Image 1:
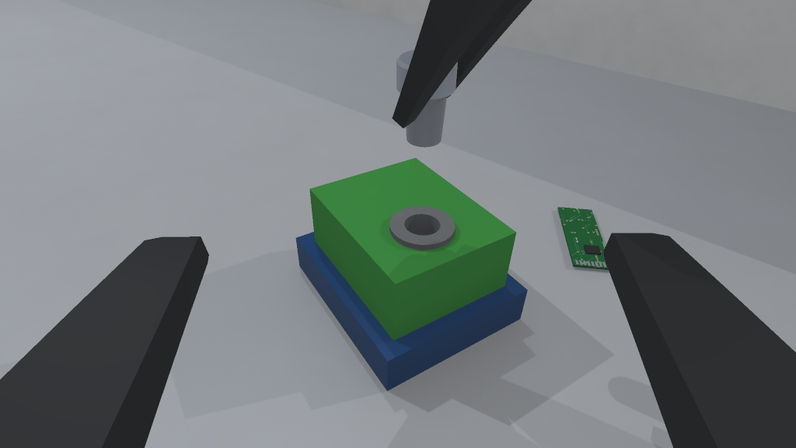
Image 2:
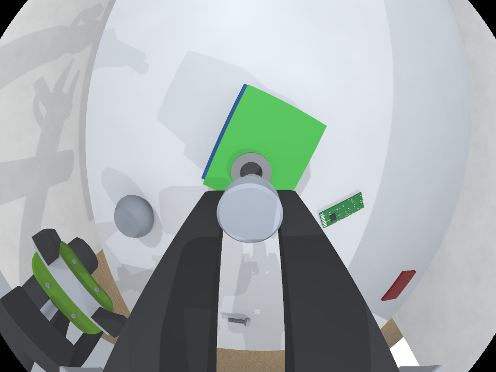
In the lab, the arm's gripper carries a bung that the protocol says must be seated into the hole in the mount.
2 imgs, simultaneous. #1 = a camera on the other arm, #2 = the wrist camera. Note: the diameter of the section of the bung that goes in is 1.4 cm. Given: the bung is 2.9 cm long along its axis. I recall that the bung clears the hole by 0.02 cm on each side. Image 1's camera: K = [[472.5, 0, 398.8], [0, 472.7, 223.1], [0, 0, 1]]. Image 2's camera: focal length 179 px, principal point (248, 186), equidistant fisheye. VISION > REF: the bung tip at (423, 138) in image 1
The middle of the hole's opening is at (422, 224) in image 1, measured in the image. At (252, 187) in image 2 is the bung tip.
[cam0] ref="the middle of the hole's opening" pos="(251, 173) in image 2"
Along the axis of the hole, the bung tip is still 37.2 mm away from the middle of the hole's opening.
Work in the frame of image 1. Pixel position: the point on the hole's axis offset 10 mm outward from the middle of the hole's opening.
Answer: (423, 203)
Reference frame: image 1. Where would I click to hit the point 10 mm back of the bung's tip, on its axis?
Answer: (424, 112)
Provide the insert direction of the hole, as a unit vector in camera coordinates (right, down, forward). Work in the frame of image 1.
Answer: [-0.02, 0.81, 0.59]
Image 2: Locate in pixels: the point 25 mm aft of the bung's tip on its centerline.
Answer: (250, 211)
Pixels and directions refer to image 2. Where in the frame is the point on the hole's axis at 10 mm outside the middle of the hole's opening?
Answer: (251, 176)
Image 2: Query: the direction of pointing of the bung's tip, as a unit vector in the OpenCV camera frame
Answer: [0.05, -0.28, 0.96]
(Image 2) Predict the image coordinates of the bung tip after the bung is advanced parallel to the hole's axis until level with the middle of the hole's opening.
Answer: (251, 170)
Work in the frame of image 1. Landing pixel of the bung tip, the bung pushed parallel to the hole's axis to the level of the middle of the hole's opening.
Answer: (418, 222)
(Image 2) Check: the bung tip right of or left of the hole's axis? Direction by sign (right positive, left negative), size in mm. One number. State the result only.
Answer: 0.1
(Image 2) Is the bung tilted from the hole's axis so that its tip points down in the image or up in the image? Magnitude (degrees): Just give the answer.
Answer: 0 degrees
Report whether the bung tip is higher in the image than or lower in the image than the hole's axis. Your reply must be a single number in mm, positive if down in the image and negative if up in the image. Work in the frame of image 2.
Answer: -1.7
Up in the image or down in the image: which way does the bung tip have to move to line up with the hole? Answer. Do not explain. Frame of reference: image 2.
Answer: Down
